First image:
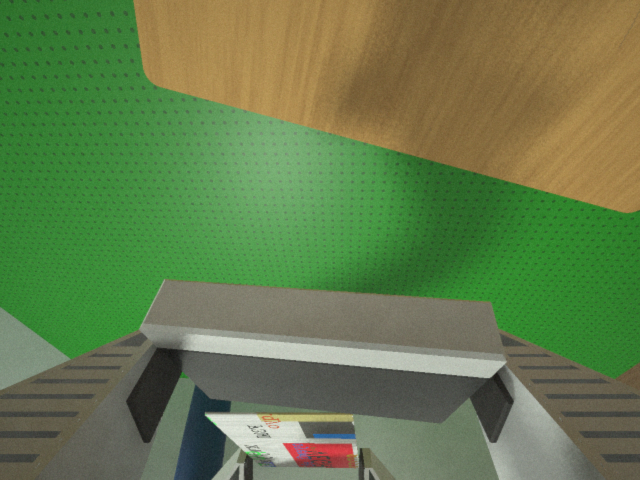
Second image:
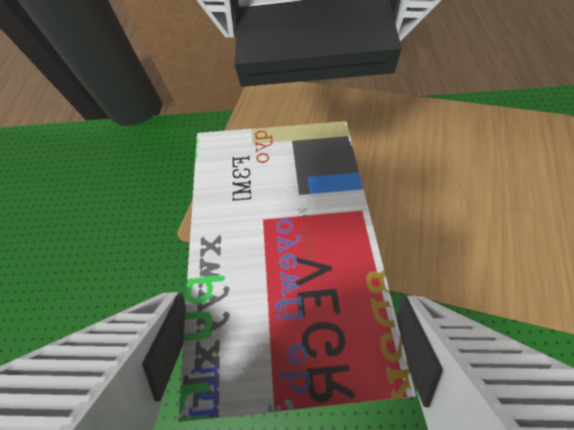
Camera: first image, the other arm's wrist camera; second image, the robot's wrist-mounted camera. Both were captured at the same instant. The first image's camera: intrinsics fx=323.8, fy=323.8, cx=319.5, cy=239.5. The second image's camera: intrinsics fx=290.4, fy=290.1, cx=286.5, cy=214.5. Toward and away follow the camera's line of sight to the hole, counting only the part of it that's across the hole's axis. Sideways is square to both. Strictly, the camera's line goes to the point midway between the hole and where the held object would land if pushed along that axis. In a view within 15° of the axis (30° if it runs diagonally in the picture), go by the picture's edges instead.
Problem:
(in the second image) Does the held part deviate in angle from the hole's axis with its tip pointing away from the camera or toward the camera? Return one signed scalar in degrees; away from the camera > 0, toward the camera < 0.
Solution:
4
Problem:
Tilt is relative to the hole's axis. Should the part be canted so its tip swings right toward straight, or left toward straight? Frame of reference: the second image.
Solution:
Right
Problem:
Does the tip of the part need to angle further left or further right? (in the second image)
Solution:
Further right
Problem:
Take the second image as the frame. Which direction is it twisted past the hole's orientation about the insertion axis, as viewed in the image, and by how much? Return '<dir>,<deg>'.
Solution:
clockwise,4
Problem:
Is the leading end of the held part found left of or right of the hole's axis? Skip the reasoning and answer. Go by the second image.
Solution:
left
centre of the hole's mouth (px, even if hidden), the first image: (323, 389)
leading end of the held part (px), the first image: (277, 413)
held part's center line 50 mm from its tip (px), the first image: (299, 449)
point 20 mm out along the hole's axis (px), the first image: (325, 407)
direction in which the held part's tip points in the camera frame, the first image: [-0.11, -0.71, -0.70]
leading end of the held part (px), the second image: (272, 127)
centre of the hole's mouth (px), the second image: (316, 69)
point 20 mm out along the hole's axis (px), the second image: (319, 107)
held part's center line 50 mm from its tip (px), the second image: (284, 258)
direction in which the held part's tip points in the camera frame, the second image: [-0.09, -0.88, 0.46]
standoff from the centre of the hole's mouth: 28.9 mm
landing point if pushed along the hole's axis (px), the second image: (272, 70)
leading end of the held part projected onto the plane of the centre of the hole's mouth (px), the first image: (263, 388)
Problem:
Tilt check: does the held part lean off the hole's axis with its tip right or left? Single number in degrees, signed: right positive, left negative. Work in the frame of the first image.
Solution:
-2
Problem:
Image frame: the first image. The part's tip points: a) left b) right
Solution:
a
